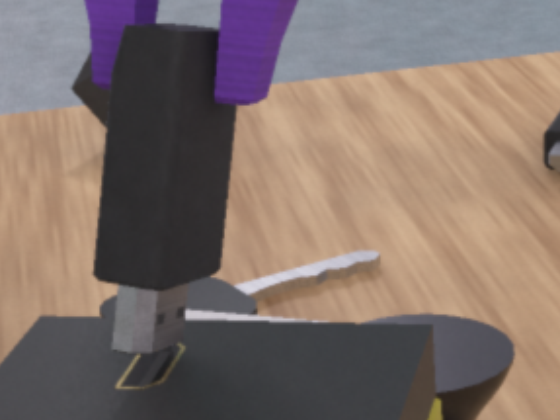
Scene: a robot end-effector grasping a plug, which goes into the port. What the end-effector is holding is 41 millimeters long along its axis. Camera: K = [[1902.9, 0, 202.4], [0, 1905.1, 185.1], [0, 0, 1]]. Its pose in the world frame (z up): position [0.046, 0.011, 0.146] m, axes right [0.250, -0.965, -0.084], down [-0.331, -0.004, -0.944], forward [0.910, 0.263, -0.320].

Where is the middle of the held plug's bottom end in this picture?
(151, 345)
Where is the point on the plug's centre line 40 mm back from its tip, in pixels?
(181, 32)
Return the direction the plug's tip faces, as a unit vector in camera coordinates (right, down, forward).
[-0.10, 0.99, 0.13]
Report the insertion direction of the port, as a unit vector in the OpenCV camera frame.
[0.08, 0.94, 0.32]
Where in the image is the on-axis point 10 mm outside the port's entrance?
(146, 291)
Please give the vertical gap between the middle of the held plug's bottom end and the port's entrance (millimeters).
2.5 mm
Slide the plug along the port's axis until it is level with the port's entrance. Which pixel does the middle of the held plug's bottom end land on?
(153, 363)
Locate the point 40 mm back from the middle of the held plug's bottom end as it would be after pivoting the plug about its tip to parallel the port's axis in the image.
(120, 42)
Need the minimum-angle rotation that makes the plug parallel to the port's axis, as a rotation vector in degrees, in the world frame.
[-7, -14, 0]
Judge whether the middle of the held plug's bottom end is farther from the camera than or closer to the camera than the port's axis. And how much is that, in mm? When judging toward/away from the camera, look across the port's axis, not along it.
0.0 mm
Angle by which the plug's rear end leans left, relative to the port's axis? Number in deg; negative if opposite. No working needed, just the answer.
-11
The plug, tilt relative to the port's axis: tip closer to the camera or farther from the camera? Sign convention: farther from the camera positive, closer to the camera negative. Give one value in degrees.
-11
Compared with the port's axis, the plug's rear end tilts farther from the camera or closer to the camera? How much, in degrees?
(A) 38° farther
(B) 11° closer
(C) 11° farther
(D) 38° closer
C
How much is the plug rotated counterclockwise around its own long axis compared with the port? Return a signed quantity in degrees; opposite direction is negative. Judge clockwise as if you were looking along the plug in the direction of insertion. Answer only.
-9
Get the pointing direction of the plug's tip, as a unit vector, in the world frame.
[-0.24, 0.12, -0.96]
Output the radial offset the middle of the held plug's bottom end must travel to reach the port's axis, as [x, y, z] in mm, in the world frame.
[0.0, -0.1, 0.0]
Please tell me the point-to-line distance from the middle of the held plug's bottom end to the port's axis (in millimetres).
0.1 mm
